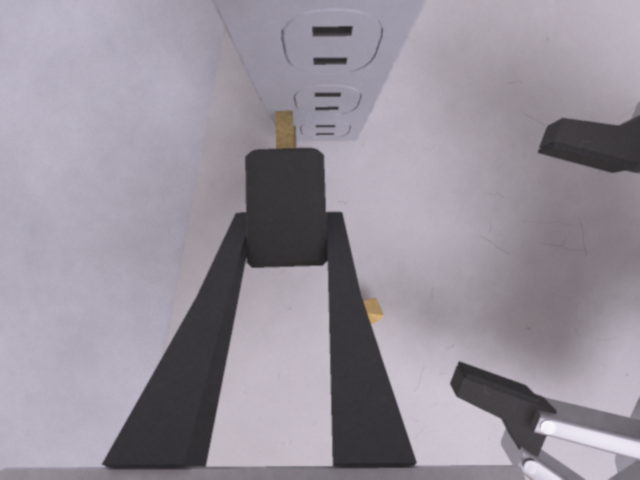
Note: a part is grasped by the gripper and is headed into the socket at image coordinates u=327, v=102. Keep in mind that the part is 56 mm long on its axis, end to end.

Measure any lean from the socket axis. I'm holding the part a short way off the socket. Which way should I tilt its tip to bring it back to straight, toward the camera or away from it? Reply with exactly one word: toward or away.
toward
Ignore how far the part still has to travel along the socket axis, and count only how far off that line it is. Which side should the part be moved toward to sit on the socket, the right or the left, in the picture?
right
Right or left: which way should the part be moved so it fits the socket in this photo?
right
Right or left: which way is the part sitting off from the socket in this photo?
left
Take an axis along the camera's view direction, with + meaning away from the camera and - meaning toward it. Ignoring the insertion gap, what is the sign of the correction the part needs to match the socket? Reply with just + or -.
-
